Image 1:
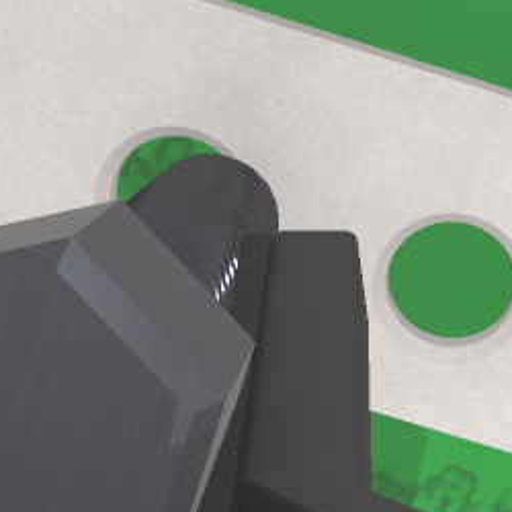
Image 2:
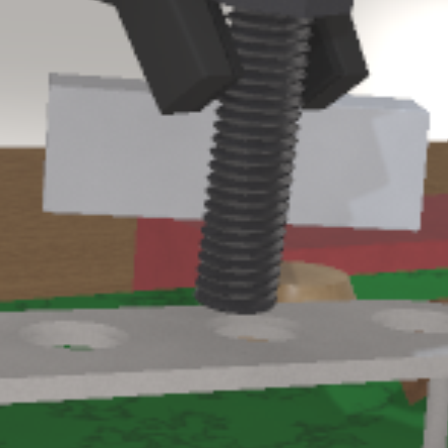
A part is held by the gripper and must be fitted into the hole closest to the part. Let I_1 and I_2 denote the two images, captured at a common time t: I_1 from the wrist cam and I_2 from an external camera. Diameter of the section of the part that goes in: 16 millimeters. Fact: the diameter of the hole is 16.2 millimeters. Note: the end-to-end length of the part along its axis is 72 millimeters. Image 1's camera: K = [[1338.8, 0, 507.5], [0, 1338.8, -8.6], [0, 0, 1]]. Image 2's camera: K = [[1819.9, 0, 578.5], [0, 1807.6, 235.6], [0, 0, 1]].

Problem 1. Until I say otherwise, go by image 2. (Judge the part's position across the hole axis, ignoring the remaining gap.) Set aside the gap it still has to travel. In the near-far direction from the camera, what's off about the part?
It's too near the camera.
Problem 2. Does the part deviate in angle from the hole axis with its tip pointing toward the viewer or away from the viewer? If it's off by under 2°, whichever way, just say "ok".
Away
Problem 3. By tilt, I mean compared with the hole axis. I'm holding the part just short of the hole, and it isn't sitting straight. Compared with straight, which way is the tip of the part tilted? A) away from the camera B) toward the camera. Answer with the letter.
A
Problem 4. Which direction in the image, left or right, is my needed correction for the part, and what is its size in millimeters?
Right, 4.4 mm
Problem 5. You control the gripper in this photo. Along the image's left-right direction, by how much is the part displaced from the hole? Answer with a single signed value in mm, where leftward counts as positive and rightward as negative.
+4.4 mm
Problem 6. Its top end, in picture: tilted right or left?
right
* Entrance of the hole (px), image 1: (173, 204)
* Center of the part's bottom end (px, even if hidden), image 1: (211, 218)
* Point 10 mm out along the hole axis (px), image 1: (151, 231)
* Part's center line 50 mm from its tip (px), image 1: (93, 350)
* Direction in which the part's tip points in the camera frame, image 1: [-0.03, -0.04, 1.00]
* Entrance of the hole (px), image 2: (256, 327)
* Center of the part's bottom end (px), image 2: (234, 300)
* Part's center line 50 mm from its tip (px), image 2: (266, 44)
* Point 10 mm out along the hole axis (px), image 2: (260, 277)
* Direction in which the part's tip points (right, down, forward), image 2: [-0.17, 0.95, 0.28]
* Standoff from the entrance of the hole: 6.0 mm
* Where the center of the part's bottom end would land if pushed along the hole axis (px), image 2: (232, 331)
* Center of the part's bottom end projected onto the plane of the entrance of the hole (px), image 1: (222, 202)
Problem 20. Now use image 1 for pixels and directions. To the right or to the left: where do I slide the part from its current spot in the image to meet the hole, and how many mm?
To the left, 5.9 mm
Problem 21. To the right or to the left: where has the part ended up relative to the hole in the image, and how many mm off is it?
To the right, 5.9 mm
